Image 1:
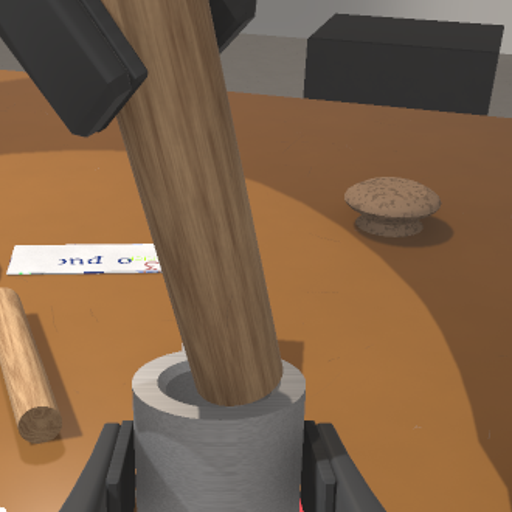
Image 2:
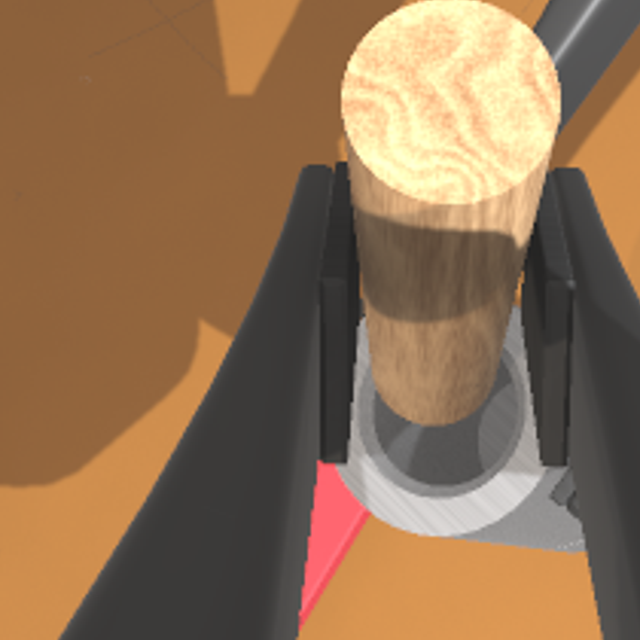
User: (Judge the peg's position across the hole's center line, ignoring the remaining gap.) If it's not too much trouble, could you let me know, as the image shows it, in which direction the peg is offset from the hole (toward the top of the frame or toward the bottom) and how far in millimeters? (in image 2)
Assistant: Toward the top of the frame, 5.0 mm
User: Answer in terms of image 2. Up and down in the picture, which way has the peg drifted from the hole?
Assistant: Up
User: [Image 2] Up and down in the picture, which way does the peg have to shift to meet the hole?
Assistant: Down
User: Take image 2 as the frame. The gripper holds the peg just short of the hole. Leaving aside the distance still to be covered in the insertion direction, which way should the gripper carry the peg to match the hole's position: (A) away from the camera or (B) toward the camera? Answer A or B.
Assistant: B
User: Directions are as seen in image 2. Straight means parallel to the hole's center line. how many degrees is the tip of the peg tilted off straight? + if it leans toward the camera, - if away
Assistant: -17°
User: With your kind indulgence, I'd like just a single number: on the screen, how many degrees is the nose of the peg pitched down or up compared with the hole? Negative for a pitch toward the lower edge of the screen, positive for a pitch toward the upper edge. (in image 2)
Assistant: -10°
